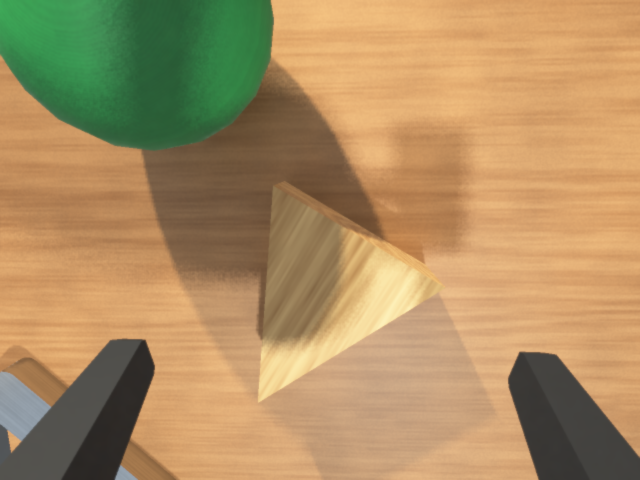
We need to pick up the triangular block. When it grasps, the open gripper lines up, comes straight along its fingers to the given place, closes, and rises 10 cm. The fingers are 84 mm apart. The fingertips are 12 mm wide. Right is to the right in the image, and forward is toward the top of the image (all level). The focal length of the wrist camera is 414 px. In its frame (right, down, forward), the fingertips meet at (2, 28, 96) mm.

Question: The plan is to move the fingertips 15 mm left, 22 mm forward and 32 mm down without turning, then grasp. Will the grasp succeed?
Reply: No.

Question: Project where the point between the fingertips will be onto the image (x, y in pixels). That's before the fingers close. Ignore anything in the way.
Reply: (281, 239)

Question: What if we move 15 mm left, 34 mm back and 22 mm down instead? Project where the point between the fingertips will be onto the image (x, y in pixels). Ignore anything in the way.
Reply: (280, 428)

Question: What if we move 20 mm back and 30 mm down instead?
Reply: (330, 372)

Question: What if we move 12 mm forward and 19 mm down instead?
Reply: (330, 285)

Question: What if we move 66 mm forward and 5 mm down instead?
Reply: (331, 61)

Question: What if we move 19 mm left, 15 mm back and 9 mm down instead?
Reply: (258, 396)

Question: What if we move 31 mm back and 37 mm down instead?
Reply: (330, 394)

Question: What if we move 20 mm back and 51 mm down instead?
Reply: (330, 345)

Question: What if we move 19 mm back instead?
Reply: (329, 434)
